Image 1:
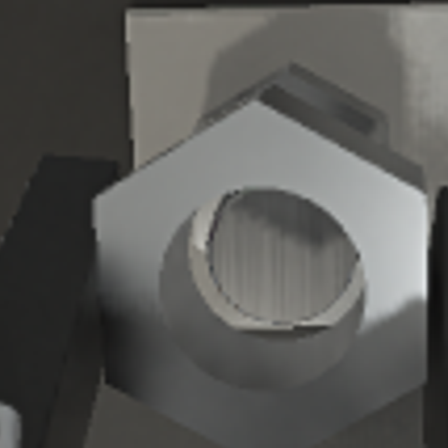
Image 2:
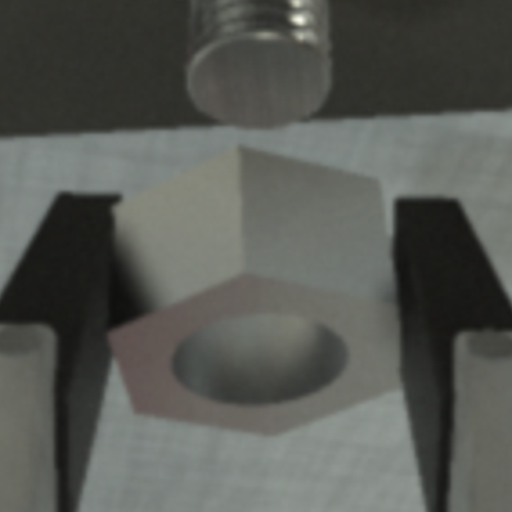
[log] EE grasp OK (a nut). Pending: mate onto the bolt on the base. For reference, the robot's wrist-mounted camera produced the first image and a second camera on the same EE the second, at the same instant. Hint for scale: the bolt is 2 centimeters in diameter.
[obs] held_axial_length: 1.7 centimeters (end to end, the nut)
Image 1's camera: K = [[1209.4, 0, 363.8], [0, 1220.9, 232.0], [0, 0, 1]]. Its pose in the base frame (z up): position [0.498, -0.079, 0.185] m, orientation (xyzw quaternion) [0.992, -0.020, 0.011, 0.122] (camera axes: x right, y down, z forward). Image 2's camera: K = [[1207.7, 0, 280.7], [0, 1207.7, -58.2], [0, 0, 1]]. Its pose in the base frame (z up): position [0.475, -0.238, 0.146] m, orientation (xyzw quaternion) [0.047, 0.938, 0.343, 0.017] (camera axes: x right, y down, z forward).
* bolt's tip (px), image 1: (281, 254)
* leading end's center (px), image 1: (279, 252)
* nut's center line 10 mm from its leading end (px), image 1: (269, 273)
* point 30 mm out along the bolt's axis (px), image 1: (270, 329)
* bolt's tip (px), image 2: (258, 85)
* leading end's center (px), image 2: (254, 235)
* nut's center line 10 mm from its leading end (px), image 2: (257, 307)
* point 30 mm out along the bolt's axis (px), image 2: (254, 276)
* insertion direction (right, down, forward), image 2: [0.00, -0.64, 0.76]
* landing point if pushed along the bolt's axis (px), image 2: (256, 113)
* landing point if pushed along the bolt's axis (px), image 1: (286, 211)

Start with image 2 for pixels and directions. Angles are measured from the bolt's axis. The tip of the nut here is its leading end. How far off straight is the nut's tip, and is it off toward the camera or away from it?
2°, toward the camera

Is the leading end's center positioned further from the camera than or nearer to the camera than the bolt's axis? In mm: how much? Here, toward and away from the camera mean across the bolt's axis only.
6 mm further

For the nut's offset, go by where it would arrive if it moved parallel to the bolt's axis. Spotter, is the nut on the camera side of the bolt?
No
